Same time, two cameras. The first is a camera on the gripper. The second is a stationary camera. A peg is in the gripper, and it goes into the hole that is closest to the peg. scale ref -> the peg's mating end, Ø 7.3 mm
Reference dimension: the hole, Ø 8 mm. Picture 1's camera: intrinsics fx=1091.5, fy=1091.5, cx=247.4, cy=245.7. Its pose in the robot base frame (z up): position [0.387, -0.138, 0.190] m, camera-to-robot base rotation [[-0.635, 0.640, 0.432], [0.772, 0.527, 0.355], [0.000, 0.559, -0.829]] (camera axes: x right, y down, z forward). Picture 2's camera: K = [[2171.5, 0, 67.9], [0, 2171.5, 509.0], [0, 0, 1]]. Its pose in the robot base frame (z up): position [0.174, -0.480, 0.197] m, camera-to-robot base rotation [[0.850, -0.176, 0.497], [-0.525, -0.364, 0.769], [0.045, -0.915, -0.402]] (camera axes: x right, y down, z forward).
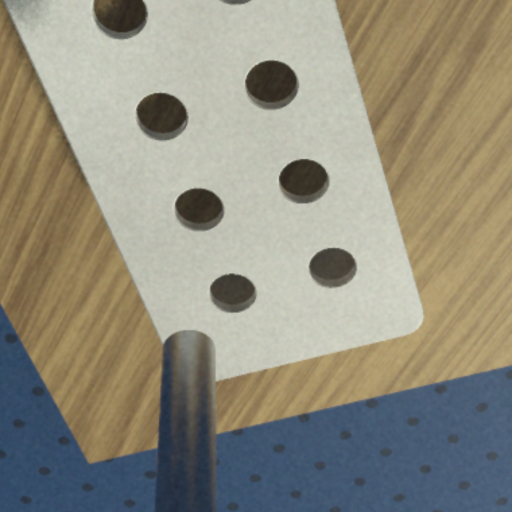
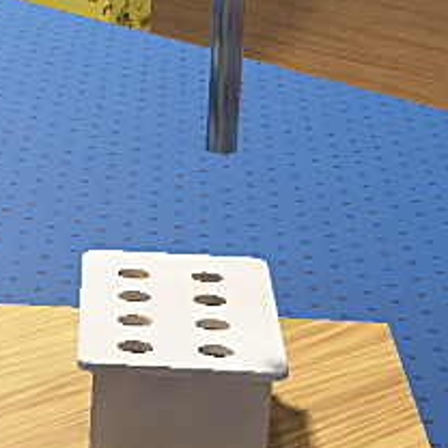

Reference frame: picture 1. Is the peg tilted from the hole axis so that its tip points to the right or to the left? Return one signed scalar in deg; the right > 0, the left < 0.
-2
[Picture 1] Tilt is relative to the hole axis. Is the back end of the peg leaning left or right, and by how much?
Right, 2°
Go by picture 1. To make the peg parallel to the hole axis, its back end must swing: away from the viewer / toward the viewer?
toward
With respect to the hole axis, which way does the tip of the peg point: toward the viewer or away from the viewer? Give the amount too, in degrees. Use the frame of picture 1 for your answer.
toward, 3 degrees
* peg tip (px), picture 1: [188, 349]
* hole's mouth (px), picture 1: [198, 209]
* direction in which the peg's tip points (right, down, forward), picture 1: [-0.03, -0.60, 0.80]
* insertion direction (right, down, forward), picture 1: [0.00, -0.56, 0.83]
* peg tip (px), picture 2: [221, 150]
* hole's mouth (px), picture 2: [210, 300]
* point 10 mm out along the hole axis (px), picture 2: [213, 259]
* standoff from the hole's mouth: 36 mm
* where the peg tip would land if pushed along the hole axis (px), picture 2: [210, 300]
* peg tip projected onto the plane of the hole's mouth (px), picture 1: [198, 209]
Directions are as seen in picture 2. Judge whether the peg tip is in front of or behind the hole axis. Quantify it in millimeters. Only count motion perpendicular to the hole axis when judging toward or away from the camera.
0 mm
